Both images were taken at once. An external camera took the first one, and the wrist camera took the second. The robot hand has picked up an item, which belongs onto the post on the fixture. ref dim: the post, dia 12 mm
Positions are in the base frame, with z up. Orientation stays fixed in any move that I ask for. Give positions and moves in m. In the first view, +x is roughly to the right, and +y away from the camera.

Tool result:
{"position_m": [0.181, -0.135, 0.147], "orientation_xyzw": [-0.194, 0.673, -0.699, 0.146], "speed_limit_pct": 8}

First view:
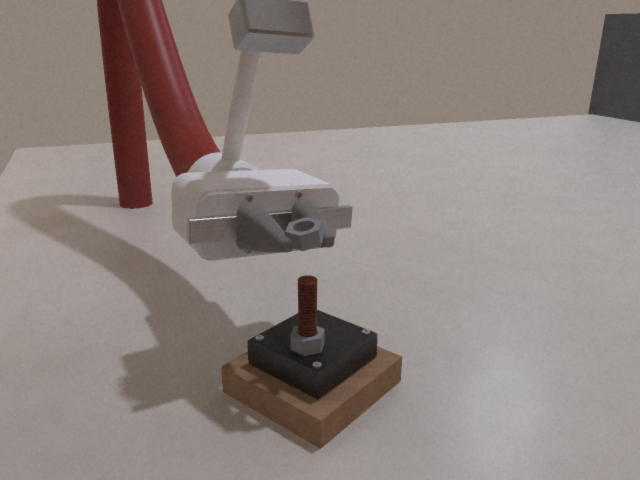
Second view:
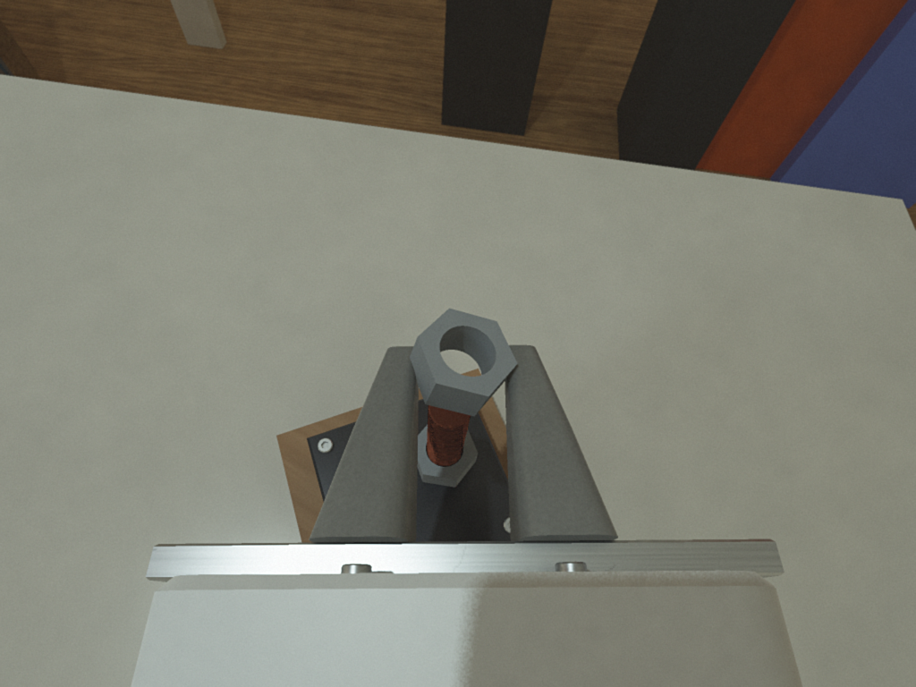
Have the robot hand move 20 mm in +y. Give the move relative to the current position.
[0.000, 0.020, 0.000]
